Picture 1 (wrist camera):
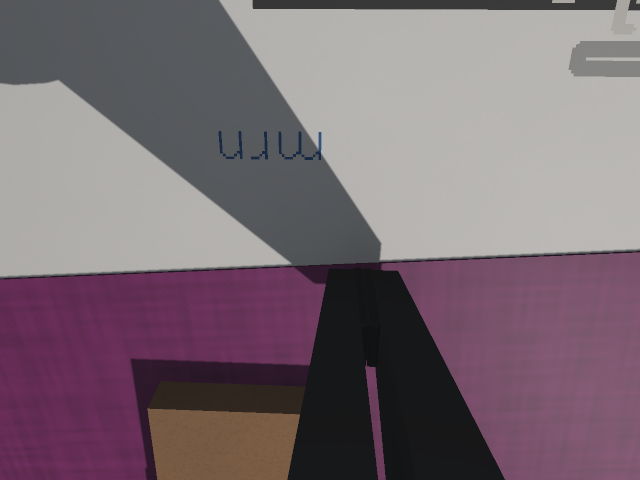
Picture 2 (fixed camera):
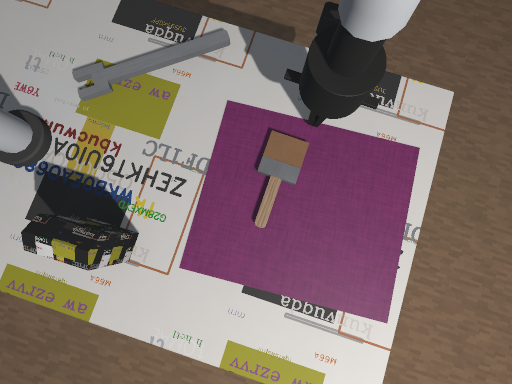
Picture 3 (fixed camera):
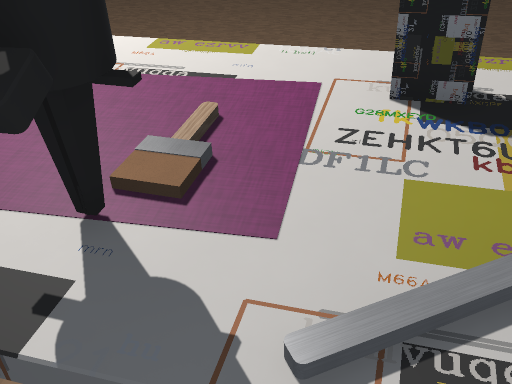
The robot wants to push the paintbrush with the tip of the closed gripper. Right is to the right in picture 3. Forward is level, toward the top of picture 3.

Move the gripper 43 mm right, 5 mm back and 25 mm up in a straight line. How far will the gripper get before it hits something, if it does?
All the way
